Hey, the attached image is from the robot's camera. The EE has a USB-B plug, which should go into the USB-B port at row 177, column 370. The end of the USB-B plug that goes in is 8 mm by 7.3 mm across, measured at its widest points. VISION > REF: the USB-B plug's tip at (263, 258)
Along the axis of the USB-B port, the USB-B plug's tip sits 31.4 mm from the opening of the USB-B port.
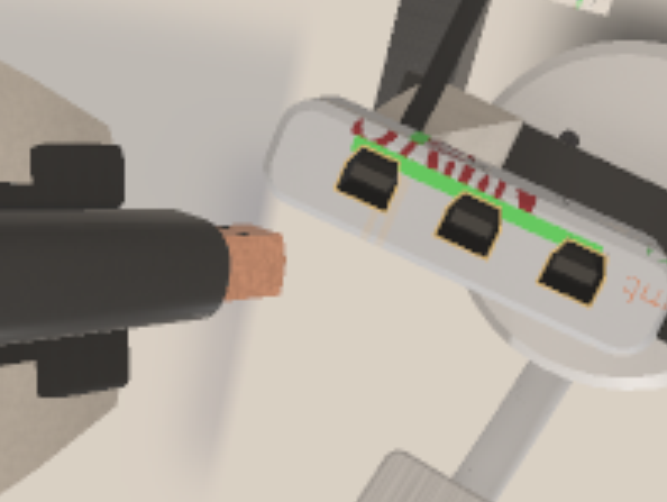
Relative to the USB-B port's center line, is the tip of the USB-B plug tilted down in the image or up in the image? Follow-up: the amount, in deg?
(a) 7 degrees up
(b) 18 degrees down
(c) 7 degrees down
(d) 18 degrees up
c
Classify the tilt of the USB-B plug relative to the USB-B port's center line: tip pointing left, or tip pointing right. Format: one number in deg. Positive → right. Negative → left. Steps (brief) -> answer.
Tip at (263, 258)
30 mm back along its center line: (46, 272)
If it were straight, that would be at (173, 327)
The difference has a component of 144.2 px left
At about 9.83 px/mm, that's 144.2 / 9.83 = 14.7 mm
Its back end leans asin(14.7 / 30) = 29° that way, so its tip points right
Answer: 29
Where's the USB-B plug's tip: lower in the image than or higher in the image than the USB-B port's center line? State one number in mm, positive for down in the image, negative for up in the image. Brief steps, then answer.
Tip at (263, 258), USB-B port at (370, 177)
Gap along the axis ≈ 31.4 mm
Pushed straight in, it lands at (319, 215)
Its miss has a component of 39.6 px down in the image
Scale that way ≈ 6.36 px/mm
Offset = 39.6 / 6.36 = 6.2 mm
Answer: 6.2
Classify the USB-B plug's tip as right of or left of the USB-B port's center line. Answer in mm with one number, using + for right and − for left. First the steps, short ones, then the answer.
Tip at (263, 258), USB-B port at (370, 177)
Gap along the axis ≈ 31.4 mm
Pushed straight in, it lands at (319, 215)
Its miss has a component of 51.1 px left
Scale that way ≈ 6.31 px/mm
Offset = 51.1 / 6.31 = 8.1 mm
Answer: -8.1
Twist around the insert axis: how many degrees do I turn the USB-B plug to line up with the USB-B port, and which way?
15°, clockwise
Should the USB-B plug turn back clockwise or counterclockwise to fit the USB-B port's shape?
clockwise
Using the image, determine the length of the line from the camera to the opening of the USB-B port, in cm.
14.1 cm
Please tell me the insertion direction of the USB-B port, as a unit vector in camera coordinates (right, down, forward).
[0.18, -0.17, 0.97]
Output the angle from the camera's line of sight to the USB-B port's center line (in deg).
12 degrees
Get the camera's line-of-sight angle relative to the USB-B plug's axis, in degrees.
45 degrees
